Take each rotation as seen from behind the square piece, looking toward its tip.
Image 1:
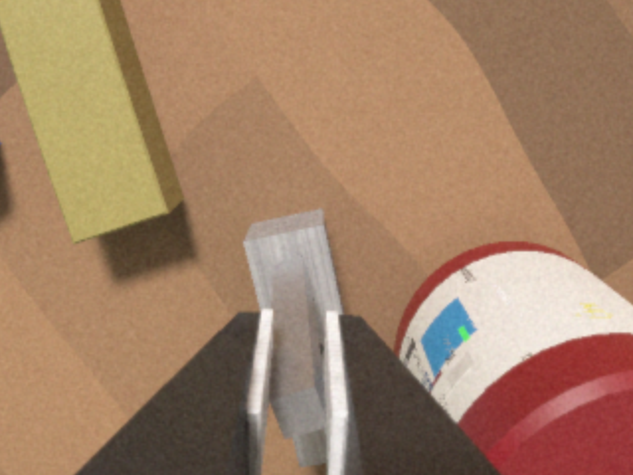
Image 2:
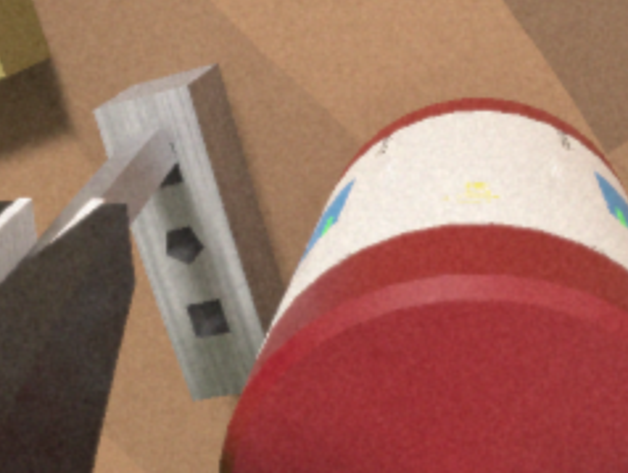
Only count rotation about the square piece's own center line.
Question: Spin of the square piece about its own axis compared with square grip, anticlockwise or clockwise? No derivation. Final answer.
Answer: anticlockwise
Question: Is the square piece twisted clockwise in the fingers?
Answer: no
